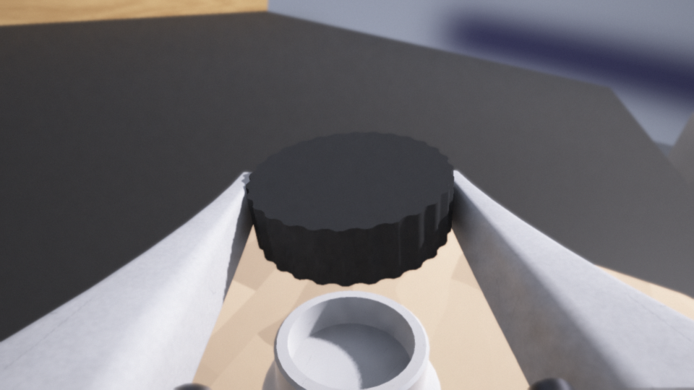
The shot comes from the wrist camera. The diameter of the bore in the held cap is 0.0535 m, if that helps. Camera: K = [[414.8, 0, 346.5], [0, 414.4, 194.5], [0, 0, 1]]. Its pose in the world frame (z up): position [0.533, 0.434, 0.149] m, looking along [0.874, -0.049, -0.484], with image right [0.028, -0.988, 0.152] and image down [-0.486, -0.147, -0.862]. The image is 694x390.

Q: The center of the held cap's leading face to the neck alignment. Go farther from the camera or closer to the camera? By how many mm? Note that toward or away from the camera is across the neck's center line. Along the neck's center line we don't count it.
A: Closer, 2 mm

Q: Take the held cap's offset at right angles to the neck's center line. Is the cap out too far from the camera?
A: Yes

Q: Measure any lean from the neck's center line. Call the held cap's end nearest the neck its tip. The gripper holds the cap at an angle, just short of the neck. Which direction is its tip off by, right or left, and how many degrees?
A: Right, 4.6 degrees

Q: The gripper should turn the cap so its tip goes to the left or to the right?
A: So the tip goes to the left.

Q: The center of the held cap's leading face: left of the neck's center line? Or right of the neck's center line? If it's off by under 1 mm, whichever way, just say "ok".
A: ok

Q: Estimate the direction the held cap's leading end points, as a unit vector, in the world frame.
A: [0.03, -0.23, -0.97]

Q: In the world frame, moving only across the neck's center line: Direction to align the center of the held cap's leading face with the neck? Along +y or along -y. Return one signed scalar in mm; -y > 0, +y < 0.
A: 0

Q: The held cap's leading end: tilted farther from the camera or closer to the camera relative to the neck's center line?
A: Farther

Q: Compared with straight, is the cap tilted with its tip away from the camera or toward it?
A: It's tilted with its tip away from the camera.

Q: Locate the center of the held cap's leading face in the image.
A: [353, 219]

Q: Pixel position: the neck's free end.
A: [351, 336]

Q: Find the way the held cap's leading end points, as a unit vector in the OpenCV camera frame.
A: [0.08, 0.86, 0.51]

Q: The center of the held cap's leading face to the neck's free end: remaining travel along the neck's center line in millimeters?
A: 43 mm

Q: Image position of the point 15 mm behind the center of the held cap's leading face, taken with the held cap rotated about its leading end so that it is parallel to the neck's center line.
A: [353, 172]

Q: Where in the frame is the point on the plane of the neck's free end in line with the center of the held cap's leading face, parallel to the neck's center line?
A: [352, 332]

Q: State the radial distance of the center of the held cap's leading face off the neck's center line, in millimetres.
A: 2 mm

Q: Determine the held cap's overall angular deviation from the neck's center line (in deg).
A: 7.7 degrees
